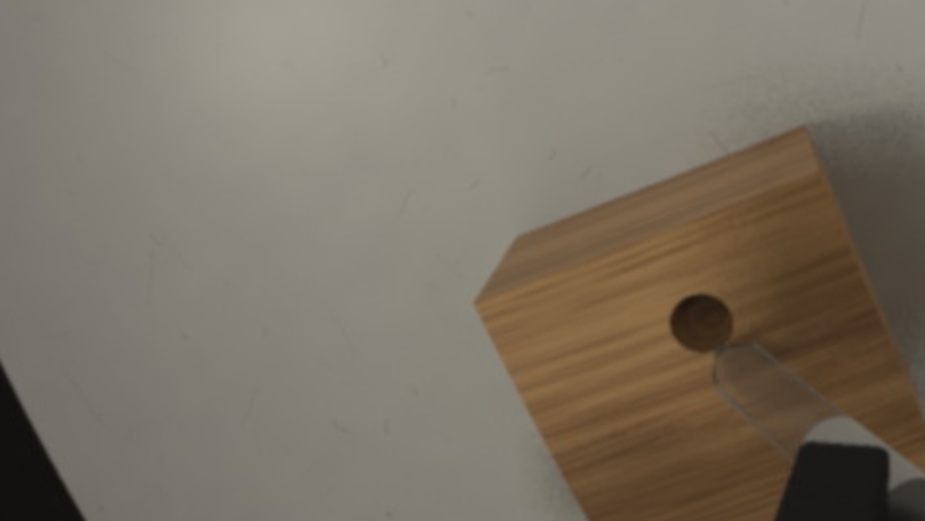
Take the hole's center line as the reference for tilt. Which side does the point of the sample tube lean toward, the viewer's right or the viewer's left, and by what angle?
The viewer's left, 22°
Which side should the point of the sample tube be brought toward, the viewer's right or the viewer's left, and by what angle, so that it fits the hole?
The viewer's right, 22°
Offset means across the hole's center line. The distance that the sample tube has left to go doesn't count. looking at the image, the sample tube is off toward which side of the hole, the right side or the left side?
the right side
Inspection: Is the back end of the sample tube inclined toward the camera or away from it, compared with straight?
The back end is inclined 3° toward the camera.
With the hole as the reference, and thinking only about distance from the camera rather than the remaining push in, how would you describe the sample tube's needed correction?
Closer to the camera
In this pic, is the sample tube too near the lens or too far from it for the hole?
Too far
